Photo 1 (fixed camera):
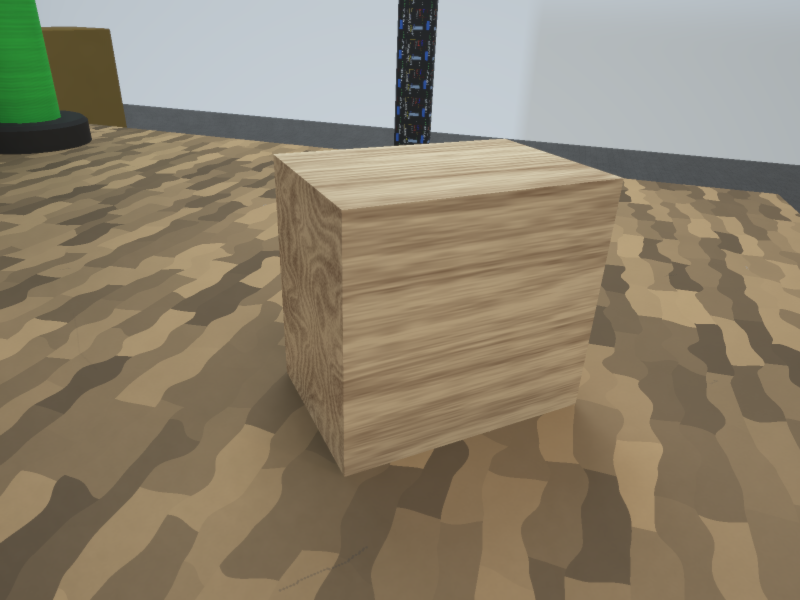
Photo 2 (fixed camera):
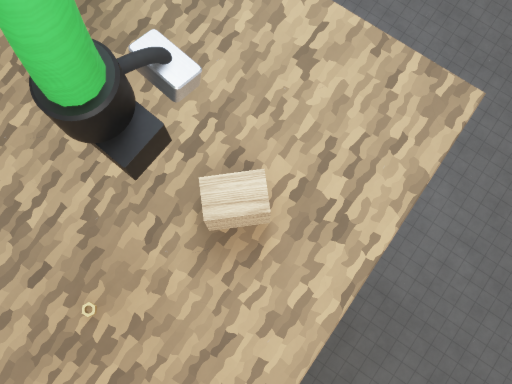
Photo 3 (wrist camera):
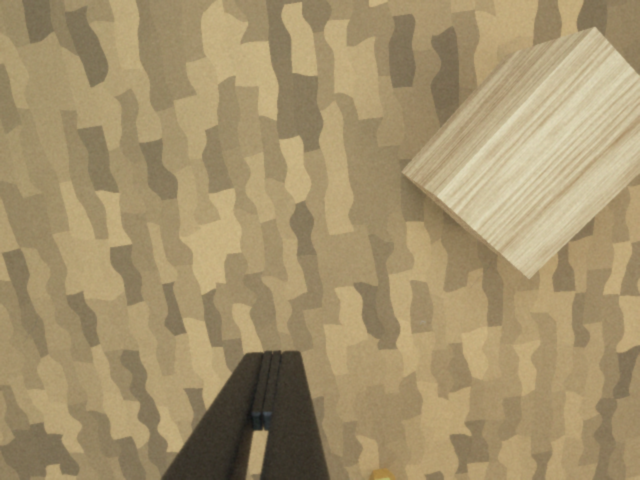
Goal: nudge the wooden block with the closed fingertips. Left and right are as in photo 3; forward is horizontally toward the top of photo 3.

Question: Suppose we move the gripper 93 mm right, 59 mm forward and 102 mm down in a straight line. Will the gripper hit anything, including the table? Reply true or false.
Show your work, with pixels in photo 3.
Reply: Path of the gripper's tip: [273, 357] to [489, 129]
Height above the table: 131 mm to 29 mm
After 86 mm, a finger hits the wooden block at [436, 196].
Answer: true
